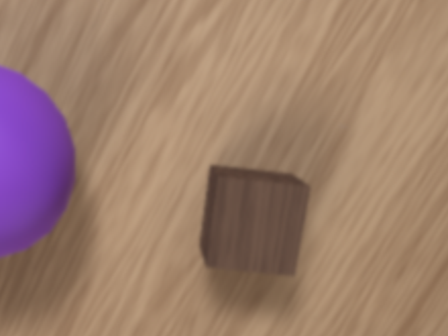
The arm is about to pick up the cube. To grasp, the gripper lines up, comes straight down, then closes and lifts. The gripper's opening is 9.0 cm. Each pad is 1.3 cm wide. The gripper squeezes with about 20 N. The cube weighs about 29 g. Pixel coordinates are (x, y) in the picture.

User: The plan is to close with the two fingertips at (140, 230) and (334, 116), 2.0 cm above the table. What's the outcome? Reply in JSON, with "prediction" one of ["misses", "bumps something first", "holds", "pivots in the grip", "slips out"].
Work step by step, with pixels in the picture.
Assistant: Way in: clear.
The fingers overlap it by 1.7 cm from their tips.
They meet a corner or a slope.
That's too steep for friction to hold.
Answer: {"prediction": "slips out"}
